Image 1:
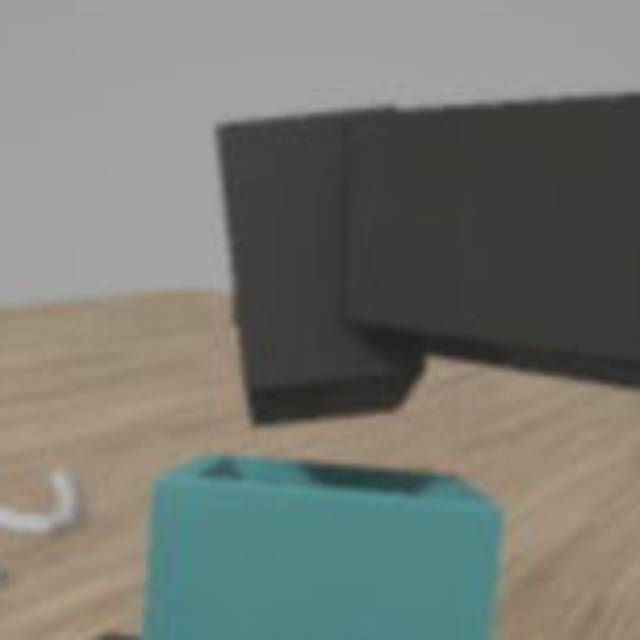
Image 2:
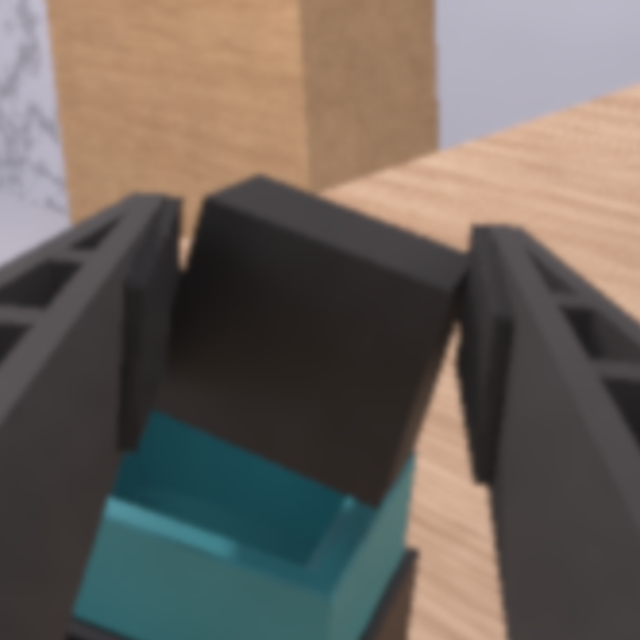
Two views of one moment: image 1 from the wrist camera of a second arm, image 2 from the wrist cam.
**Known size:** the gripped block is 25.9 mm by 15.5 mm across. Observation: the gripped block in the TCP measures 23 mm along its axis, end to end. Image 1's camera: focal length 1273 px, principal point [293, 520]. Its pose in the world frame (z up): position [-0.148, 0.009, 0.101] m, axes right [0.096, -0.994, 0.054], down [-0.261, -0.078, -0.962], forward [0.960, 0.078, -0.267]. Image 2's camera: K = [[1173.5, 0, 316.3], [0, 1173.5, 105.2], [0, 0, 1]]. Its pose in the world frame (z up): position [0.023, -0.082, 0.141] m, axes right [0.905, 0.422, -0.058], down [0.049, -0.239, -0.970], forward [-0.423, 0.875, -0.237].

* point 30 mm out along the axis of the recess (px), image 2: [236, 208]
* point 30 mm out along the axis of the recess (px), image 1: [359, 130]
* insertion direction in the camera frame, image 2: [-0.09, 0.94, 0.32]
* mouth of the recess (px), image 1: [329, 474]
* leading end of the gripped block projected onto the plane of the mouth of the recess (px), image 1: [324, 469]
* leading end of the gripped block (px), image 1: [330, 404]
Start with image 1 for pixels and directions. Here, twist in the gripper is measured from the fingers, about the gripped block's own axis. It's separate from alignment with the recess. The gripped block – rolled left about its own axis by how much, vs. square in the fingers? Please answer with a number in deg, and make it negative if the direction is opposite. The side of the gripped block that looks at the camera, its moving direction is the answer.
16
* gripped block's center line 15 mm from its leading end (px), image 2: [323, 299]
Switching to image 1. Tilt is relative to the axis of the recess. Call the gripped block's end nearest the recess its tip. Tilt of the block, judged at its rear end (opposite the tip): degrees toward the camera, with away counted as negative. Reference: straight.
-8°
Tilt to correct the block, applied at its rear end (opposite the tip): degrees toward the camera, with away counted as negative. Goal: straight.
8°
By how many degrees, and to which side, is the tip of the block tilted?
11° to the right
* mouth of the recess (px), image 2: [218, 463]
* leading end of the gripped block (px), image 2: [282, 430]
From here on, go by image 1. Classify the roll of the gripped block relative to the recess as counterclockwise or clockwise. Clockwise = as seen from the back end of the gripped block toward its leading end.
counterclockwise
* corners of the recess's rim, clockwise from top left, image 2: [65, 467], [147, 390], [365, 459], [305, 552]
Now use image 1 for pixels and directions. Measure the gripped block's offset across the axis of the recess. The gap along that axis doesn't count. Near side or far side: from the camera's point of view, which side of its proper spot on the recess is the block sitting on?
Far side
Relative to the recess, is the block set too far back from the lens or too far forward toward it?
Too far back from the lens, 6.8 mm.
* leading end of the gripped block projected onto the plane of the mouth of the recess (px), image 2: [278, 479]
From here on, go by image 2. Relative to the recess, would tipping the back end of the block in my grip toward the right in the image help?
No
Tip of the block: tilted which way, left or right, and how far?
12° to the left
